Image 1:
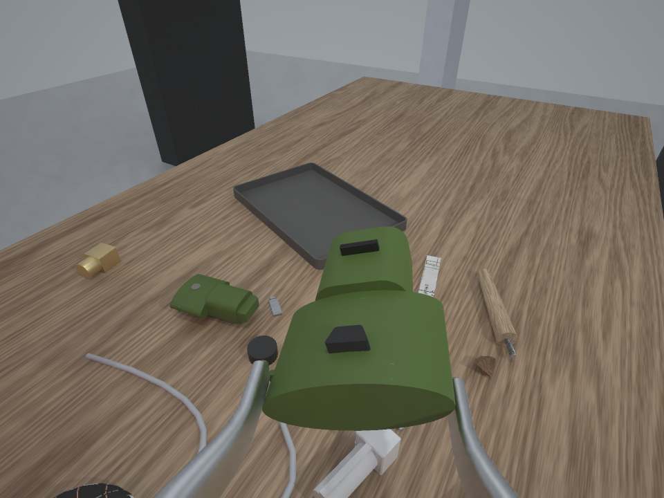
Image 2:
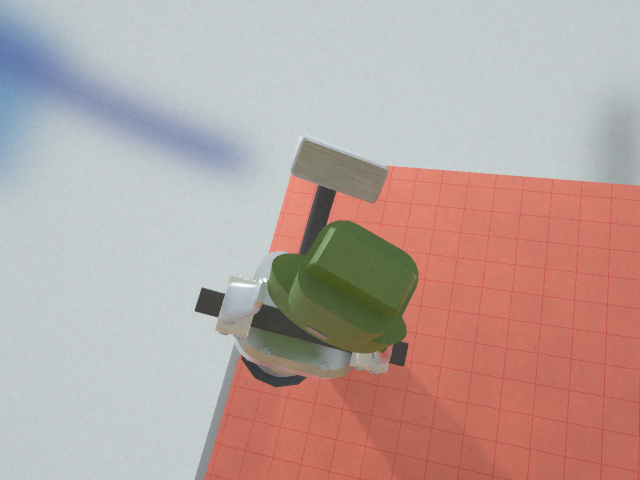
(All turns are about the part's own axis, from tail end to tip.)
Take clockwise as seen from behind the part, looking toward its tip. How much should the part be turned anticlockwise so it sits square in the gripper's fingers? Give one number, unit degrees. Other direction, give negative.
-16
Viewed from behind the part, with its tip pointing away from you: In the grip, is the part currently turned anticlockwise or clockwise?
Anticlockwise
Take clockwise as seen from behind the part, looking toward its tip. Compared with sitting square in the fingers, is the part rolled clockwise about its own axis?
No
